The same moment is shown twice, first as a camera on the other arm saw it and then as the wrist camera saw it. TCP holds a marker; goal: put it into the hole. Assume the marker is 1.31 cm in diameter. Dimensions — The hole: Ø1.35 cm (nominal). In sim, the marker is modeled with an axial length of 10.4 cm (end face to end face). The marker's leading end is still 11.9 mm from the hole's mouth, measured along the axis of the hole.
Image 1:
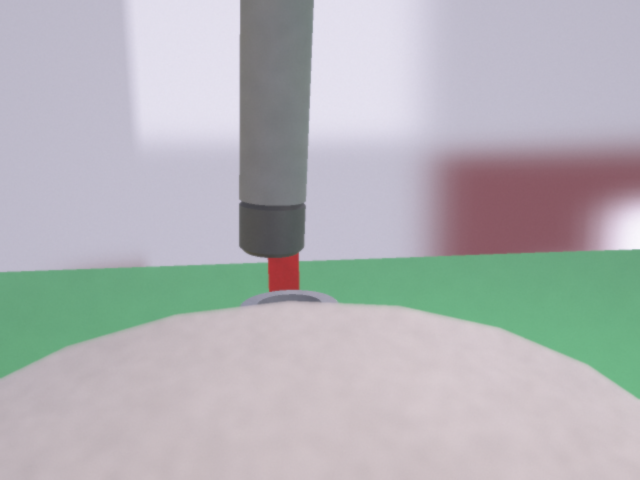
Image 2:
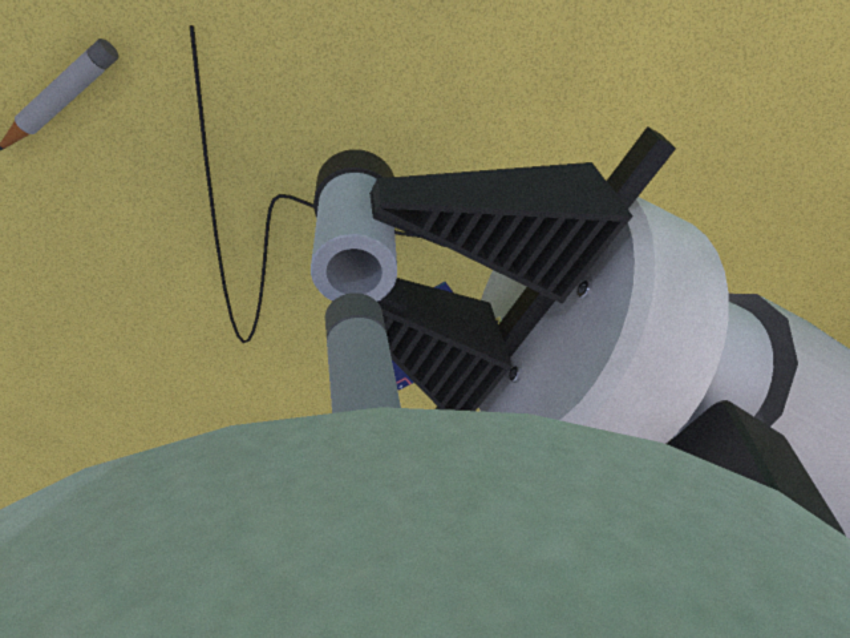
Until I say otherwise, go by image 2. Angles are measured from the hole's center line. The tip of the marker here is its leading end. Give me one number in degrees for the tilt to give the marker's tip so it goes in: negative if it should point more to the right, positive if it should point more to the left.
-5°
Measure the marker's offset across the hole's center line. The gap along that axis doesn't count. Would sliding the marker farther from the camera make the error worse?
Yes
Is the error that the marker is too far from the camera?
Yes
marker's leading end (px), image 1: x=271, y=250
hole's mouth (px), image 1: x=289, y=303
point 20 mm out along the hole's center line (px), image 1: x=286, y=208
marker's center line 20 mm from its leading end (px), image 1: x=273, y=149
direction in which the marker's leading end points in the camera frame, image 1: [-0.05, 0.97, 0.25]
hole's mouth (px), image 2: x=354, y=272
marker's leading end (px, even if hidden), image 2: x=353, y=313
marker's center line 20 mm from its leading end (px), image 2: x=361, y=371
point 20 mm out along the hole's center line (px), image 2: x=353, y=323
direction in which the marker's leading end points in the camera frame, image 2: [-0.17, -0.59, 0.79]
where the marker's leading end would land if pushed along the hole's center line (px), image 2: x=354, y=284
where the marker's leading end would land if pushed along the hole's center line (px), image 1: x=273, y=306
